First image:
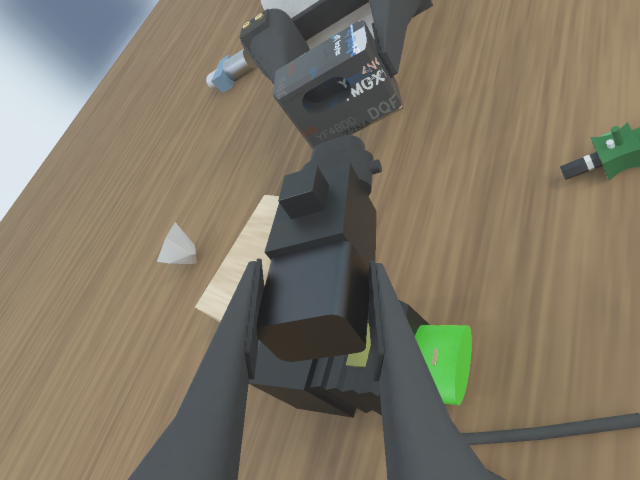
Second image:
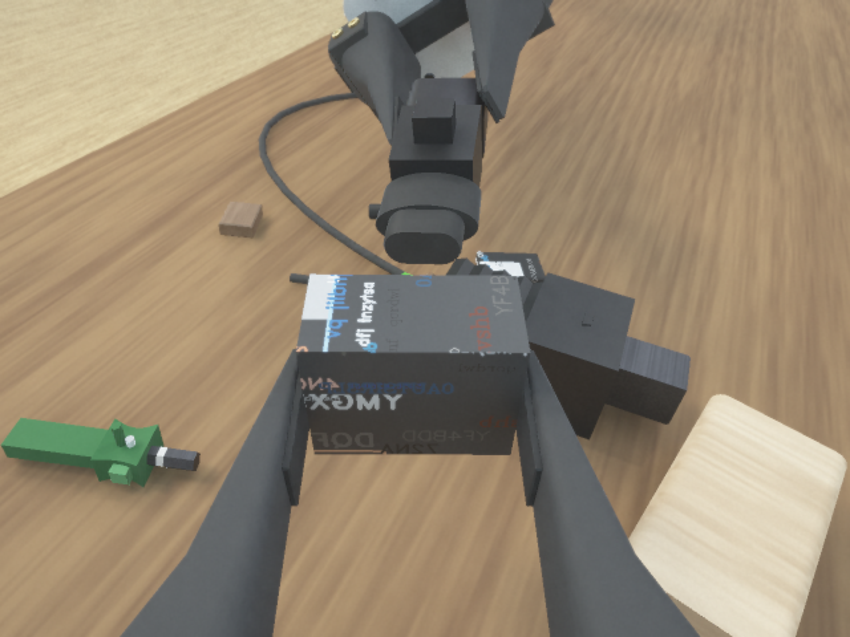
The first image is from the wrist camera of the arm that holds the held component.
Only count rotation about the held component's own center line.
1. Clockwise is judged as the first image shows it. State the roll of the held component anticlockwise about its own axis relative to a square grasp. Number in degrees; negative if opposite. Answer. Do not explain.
27
